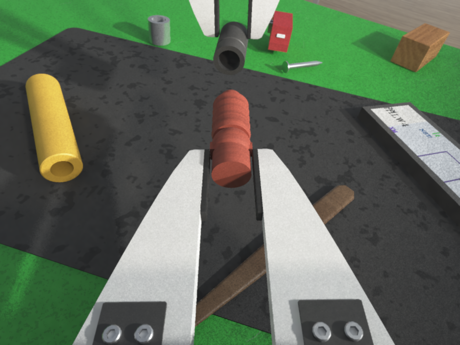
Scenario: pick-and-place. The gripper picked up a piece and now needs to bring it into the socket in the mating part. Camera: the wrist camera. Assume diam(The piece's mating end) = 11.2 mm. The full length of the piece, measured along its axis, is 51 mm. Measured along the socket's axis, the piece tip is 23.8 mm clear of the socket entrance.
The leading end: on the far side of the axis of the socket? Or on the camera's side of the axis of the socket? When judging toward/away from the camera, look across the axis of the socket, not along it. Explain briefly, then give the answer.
Leading end at [230, 98], socket at [228, 60]
Gap along the axis ≈ 23.8 mm
Pushed straight in, it lands at [235, 72]
Its miss has a component of 9.5 px away from the camera
Scale that way ≈ 1.69 px/mm
Offset = 9.5 / 1.69 = 5.6 mm
Final answer: far side
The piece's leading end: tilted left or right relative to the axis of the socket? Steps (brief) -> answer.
Leading end at [230, 98]
50 mm back along its center line: [231, 174]
If it were straight, that would be at [216, 174]
The difference has a component of 14.2 px right
At about 2.58 px/mm, that's 14.2 / 2.58 = 5.5 mm
Its tail end leans asin(5.5 / 50) = 6° that way, so its leading end points left
Final answer: left
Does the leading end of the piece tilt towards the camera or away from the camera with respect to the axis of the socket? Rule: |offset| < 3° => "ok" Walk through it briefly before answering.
If it were straight, the piece would be seen about 36° from end-on
It's seen about 35° from end-on
Its tail end leans 36 - 35 = 1° towards the camera, so its leading end points away from the camera
Final answer: ok
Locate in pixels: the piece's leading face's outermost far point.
[229, 106]
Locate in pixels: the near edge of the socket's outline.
[230, 50]
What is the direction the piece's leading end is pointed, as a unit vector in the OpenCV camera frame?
[-0.01, -0.74, 0.67]
